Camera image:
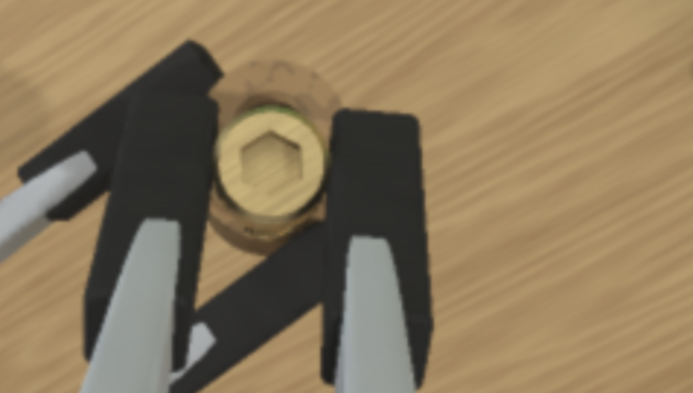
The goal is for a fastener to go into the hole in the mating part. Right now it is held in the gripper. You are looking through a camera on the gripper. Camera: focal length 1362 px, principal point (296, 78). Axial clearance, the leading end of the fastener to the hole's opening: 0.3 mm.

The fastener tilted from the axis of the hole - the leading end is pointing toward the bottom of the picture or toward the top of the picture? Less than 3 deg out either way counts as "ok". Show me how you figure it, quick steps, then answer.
Leading end at (267, 210)
30 mm back along its center line: (270, 172)
If it were straight, that would be at (270, 172)
The difference has a component of 0.0 px toward the bottom of the picture
At about 9.24 px/mm, that's 0.0 / 9.24 = 0.0 mm
Its rear end leans asin(0.0 / 30) = 0° that way
Answer: ok
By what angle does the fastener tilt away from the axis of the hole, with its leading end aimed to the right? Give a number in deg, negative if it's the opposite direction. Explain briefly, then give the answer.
Leading end at (267, 210)
30 mm back along its center line: (270, 172)
If it were straight, that would be at (270, 172)
The difference has a component of 0.0 px to the right
At about 9.34 px/mm, that's 0.0 / 9.34 = 0.0 mm
Its rear end leans asin(0.0 / 30) = 0° that way
Answer: 0
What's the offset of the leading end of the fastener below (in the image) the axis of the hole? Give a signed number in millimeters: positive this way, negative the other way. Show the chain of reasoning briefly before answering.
Leading end at (267, 210), hole at (272, 132)
Gap along the axis ≈ 0.3 mm
Pushed straight in, it lands at (267, 210)
Its miss has a component of 77.7 px toward the bottom of the picture
Scale that way ≈ 7.63 px/mm
Offset = 77.7 / 7.63 = 10.2 mm
Answer: 10.2
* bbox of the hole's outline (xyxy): [238, 98, 307, 167]
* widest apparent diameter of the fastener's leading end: 60 px
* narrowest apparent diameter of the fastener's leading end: 59 px
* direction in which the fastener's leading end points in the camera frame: [-0.03, 0.23, 0.97]
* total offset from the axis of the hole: 10.2 mm
